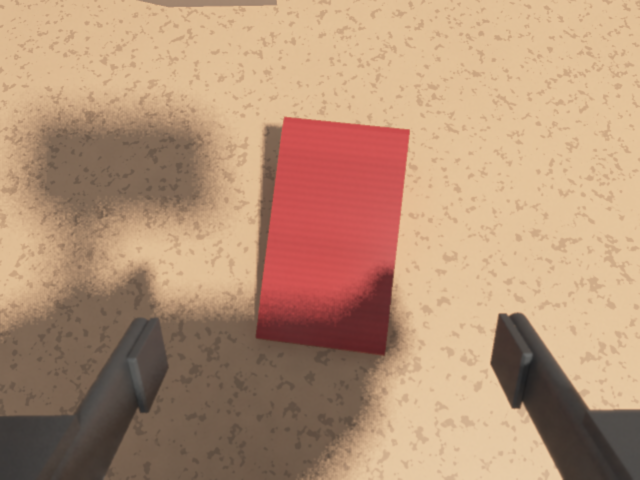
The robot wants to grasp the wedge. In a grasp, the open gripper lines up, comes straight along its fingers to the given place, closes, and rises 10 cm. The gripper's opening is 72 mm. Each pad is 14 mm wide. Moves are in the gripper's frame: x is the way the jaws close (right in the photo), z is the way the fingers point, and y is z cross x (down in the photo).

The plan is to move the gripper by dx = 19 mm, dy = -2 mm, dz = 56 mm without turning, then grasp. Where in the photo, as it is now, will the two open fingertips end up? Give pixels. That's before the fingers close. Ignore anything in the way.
[274, 229] and [496, 225]

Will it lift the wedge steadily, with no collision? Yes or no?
No

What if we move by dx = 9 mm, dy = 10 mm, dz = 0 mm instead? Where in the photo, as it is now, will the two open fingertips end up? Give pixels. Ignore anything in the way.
[212, 378] and [528, 375]

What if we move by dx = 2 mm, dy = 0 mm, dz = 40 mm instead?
[213, 258] and [456, 254]

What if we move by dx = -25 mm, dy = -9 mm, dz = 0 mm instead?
[42, 311] and [381, 306]

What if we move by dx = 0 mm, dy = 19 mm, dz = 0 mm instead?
[177, 408] and [481, 405]

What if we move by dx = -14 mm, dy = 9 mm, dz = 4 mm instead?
[118, 364] and [422, 360]
